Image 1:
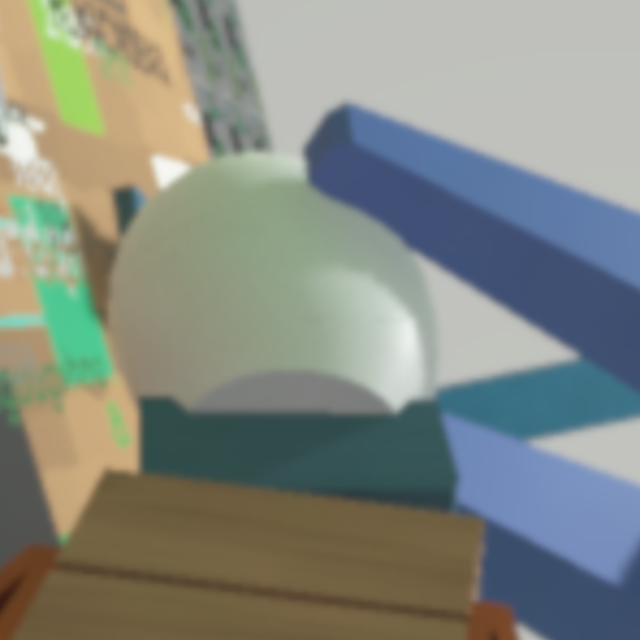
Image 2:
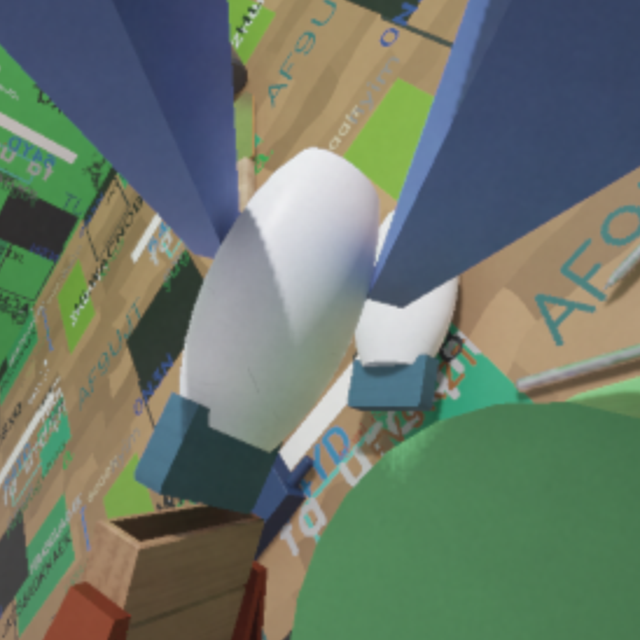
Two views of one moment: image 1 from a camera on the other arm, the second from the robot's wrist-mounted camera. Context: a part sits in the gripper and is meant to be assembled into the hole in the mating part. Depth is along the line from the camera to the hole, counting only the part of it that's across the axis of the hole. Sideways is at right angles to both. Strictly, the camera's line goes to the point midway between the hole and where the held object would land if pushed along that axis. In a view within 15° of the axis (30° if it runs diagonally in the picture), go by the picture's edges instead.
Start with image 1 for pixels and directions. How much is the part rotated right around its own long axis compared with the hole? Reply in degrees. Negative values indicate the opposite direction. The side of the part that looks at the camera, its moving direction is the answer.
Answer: 1
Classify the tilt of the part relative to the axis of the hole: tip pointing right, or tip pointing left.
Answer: Right
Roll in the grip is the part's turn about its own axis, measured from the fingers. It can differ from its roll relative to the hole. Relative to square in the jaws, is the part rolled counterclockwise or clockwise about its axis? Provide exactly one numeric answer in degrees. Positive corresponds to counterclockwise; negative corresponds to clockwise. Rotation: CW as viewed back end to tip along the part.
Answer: -29
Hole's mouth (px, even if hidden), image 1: (297, 541)
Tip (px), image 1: (305, 517)
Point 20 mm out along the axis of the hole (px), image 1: (332, 434)
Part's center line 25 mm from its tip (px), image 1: (286, 389)
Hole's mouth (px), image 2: (189, 519)
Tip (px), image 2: (196, 498)
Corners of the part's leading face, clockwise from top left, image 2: (134, 480), (225, 501), (248, 514), (159, 494)
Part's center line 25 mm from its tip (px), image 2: (249, 383)
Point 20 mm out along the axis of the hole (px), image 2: (215, 423)
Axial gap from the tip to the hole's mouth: 4 mm
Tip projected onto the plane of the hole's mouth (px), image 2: (191, 519)
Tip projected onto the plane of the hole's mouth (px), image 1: (296, 543)
